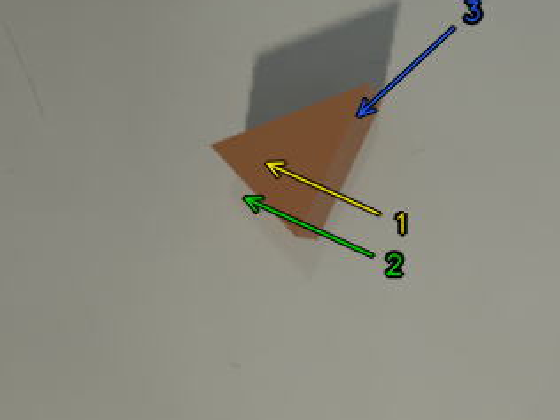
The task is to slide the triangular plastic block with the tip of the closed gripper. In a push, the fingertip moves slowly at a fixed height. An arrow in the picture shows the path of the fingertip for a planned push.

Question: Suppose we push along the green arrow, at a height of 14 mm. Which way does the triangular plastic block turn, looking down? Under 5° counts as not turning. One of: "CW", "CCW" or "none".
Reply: CW
